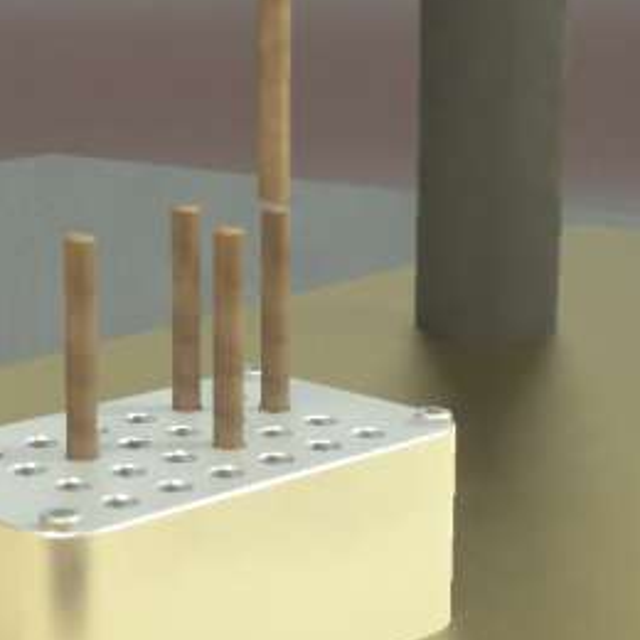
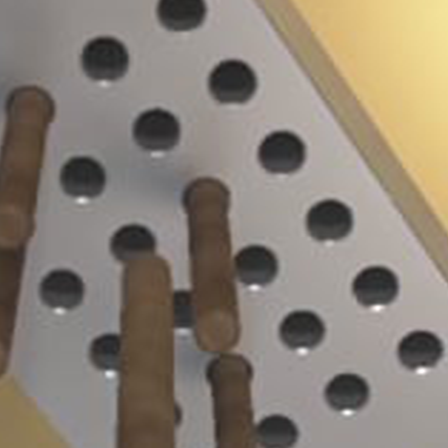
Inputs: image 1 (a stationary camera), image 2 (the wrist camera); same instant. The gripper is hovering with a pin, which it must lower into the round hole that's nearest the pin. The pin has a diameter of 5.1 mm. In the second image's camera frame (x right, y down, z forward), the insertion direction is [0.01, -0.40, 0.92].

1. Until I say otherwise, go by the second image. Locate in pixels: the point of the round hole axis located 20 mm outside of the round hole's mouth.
(157, 194)
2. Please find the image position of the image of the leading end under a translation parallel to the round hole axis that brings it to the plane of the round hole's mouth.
(147, 134)
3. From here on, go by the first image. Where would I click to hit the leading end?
(273, 201)
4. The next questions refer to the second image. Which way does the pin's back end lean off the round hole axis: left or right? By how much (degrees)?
0.1° left
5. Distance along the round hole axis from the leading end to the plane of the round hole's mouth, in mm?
39.5 mm
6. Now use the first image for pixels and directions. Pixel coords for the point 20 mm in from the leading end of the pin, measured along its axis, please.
(274, 80)
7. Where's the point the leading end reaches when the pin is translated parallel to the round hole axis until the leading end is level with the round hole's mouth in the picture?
(272, 430)
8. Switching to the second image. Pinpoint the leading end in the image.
(146, 272)
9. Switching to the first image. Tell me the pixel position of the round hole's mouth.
(275, 432)
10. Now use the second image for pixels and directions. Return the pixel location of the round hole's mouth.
(156, 131)
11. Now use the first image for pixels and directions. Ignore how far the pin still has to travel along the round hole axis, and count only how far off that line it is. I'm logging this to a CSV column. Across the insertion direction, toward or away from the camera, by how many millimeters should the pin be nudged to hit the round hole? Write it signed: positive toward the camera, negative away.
1.1
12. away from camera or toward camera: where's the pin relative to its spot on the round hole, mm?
away from camera, 1.1 mm
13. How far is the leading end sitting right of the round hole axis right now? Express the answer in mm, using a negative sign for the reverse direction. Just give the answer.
-0.6
